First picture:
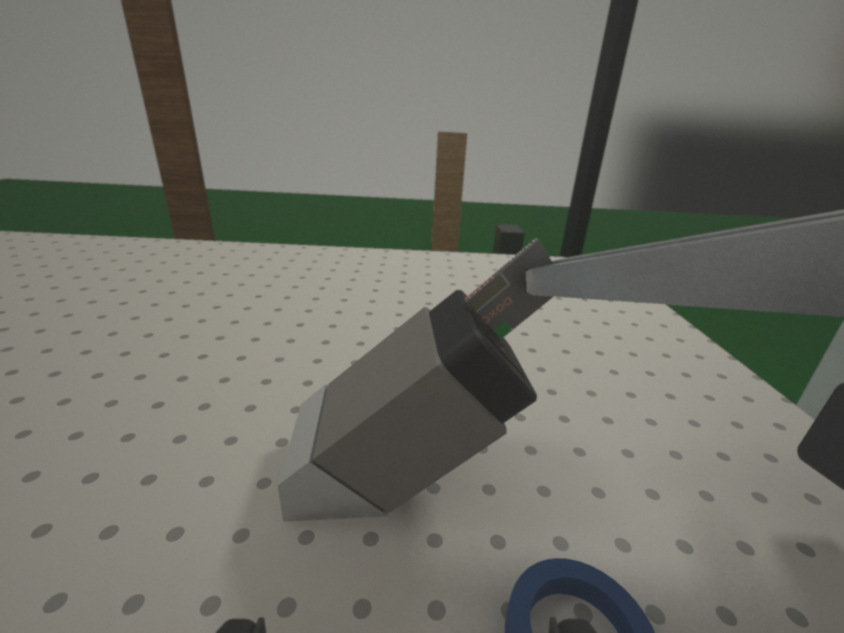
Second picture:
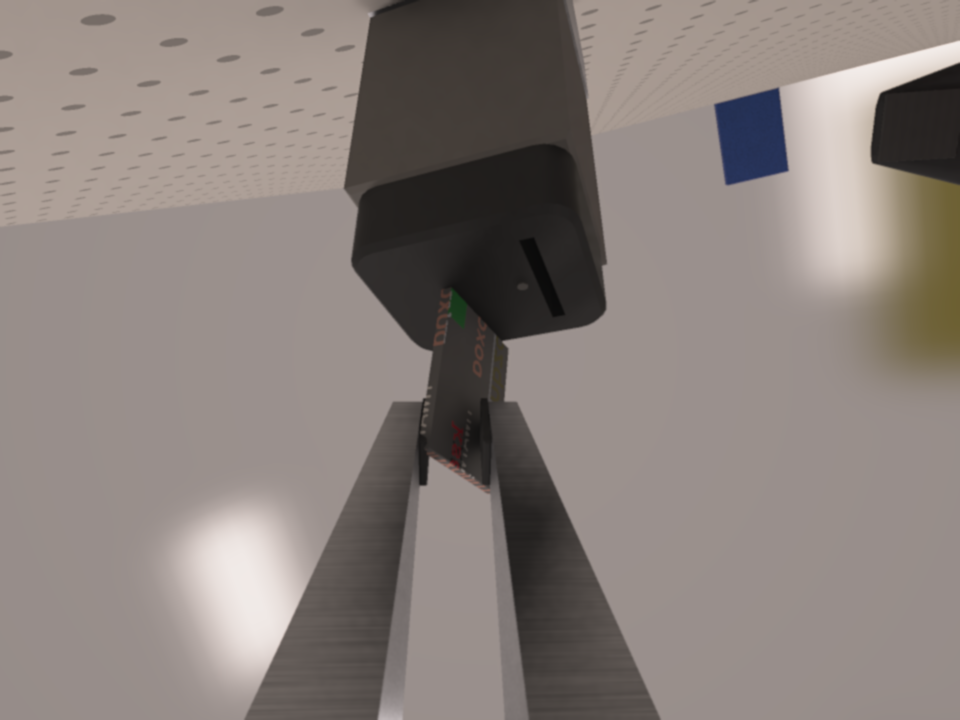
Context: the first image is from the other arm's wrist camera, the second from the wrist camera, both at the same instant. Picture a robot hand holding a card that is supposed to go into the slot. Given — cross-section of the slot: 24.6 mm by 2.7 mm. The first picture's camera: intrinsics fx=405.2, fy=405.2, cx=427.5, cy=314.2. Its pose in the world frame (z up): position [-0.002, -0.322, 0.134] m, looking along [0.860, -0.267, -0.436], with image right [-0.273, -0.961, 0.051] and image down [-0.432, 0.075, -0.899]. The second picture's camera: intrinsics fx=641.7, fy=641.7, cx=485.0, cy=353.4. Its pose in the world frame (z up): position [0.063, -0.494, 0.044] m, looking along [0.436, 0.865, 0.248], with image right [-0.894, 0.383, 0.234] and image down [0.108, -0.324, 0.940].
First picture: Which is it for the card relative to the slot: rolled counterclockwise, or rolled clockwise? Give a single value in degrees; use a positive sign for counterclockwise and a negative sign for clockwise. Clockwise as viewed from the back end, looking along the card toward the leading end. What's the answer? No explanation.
10

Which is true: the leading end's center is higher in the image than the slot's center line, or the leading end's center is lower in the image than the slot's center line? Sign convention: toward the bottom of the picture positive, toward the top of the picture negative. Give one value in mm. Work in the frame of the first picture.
-15

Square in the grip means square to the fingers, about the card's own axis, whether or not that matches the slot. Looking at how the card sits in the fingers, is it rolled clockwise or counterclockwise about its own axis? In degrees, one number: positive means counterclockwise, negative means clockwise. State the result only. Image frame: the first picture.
31

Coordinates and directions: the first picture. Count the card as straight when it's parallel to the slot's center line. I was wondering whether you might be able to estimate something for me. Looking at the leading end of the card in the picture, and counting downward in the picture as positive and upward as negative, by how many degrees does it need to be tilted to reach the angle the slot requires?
-3°

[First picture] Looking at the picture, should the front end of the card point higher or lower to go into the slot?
higher

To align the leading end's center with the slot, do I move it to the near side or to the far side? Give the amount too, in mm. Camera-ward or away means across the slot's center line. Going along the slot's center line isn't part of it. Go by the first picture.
9 mm to the near side

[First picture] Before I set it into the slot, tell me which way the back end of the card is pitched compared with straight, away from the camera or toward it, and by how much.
Away from the camera by 5°

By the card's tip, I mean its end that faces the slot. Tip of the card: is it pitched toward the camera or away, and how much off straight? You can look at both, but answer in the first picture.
Toward, 5°
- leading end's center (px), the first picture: [483, 320]
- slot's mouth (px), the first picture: [505, 356]
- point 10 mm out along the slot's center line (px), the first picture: [529, 339]
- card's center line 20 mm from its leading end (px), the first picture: [526, 284]
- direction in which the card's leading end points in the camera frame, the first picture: [-0.75, 0.64, 0.13]
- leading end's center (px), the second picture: [477, 320]
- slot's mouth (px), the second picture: [544, 280]
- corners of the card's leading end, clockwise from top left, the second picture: [441, 288], [451, 286], [508, 347], [500, 349]
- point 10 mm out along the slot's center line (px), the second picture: [546, 326]
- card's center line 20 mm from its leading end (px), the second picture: [467, 411]
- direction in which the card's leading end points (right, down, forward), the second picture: [0.09, -0.87, 0.49]
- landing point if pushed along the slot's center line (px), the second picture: [477, 318]
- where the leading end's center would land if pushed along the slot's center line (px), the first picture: [482, 320]

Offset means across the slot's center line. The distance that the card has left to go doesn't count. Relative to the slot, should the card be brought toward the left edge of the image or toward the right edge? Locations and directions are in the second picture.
It should be brought toward the right edge.

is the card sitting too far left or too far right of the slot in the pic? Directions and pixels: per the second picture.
too far left
